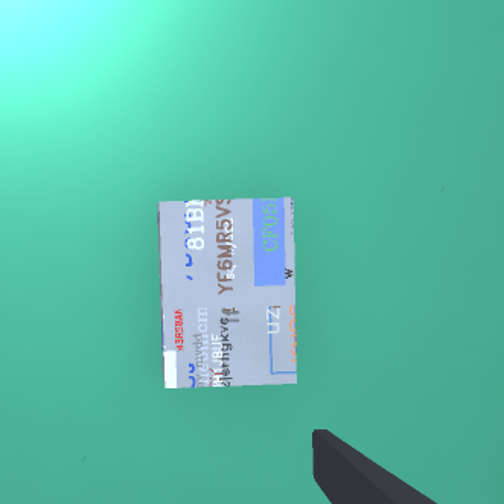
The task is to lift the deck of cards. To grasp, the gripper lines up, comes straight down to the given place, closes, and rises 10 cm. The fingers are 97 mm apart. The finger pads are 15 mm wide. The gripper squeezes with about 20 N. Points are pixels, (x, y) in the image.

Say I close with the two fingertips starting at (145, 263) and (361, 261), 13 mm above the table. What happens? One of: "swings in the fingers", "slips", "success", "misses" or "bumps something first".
success
